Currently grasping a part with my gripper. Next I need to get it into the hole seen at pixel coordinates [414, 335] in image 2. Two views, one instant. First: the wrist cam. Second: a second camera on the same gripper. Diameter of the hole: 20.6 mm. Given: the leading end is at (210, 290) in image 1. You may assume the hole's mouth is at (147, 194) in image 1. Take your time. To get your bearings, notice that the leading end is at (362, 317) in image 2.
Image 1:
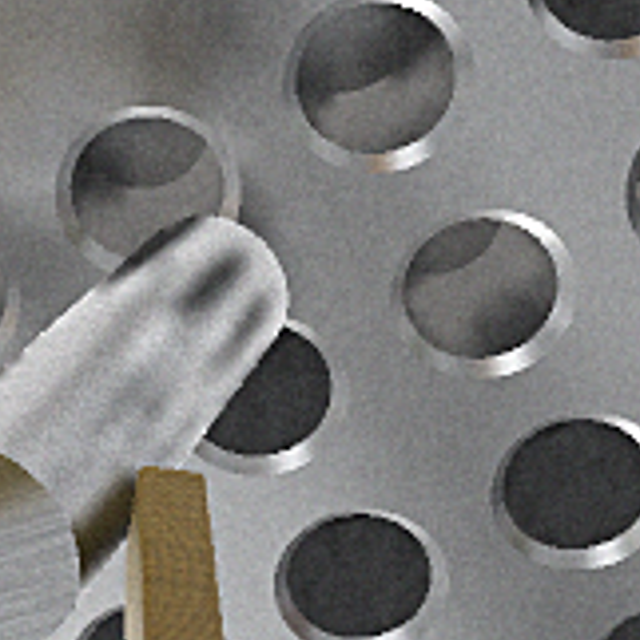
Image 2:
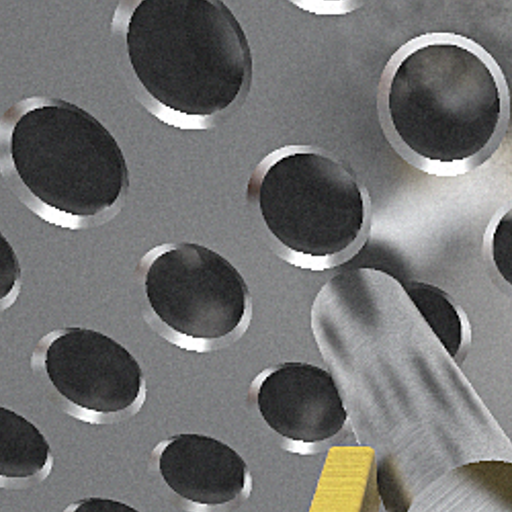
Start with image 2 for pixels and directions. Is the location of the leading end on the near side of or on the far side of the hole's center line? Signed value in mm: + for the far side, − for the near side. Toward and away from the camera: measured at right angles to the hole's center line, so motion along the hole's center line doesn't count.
-5
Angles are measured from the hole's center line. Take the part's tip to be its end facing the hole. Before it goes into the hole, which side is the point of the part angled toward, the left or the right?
It's angled toward the left.
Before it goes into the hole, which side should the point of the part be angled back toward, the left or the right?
It should be angled back toward the right.
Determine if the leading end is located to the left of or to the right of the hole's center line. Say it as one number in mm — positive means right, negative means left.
-11
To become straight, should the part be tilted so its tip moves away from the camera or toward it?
It should be tilted so its tip moves toward the camera.
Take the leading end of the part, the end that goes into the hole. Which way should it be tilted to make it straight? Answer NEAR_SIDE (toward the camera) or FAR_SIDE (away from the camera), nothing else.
NEAR_SIDE
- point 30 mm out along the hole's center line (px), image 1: (153, 279)
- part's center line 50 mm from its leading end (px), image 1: (61, 452)
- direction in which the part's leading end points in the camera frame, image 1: [0.40, -0.23, 0.89]
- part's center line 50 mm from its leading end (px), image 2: (432, 445)
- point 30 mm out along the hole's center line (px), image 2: (399, 406)
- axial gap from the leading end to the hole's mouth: 10 mm
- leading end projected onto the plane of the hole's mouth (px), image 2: (368, 297)
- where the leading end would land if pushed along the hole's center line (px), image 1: (205, 263)
